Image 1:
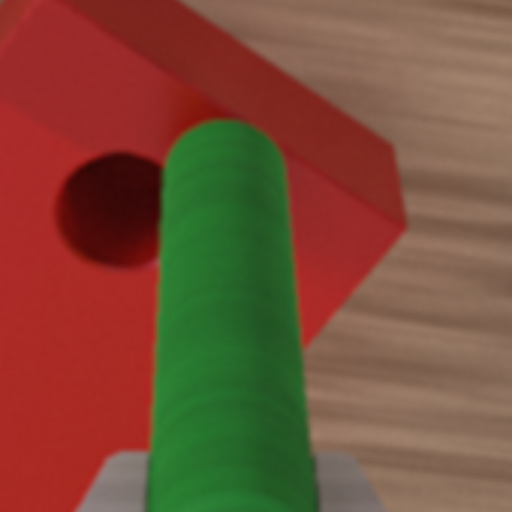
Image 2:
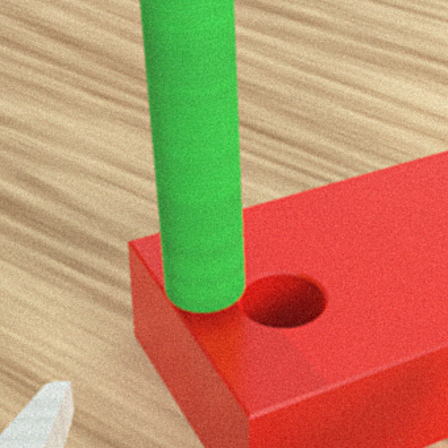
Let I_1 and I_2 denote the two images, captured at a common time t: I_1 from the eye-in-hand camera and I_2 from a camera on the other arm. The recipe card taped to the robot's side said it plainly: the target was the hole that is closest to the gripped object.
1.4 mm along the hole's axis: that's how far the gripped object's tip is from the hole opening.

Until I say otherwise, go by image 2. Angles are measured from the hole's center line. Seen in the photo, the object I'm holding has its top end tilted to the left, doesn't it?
Yes

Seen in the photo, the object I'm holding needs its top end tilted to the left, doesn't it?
No

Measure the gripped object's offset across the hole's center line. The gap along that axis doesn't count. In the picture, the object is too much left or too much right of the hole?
Too much left

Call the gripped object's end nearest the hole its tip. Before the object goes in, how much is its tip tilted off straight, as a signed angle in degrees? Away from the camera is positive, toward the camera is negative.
+2°

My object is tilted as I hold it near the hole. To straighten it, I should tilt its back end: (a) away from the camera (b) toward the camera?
a
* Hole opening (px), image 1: x=121, y=213
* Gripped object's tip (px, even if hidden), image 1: x=225, y=172
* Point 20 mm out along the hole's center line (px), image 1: x=109, y=323
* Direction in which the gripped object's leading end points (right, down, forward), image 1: [-0.01, -0.35, 0.94]
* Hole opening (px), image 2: x=282, y=298
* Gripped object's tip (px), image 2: x=205, y=290
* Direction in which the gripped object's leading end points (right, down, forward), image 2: [0.00, 0.83, 0.56]
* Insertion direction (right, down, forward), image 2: [-0.03, 0.84, 0.54]
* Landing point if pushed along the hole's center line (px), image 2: x=205, y=298
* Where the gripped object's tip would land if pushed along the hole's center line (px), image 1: x=225, y=165

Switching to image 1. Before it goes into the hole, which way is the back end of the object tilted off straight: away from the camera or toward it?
The back end is tilted 2° toward the camera.

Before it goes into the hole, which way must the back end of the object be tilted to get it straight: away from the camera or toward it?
The back end must be tilted 2° away from the camera.
